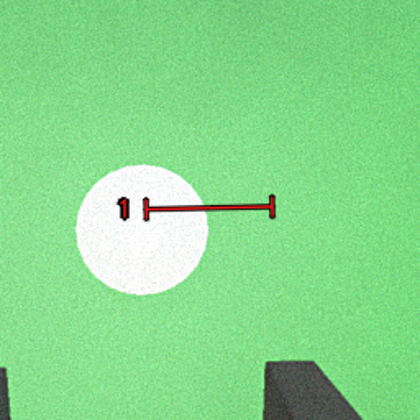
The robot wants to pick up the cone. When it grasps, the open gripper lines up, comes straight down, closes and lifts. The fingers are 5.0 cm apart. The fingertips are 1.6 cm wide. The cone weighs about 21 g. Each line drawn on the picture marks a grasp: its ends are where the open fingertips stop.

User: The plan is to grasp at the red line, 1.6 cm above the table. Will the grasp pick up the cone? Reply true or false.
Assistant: false
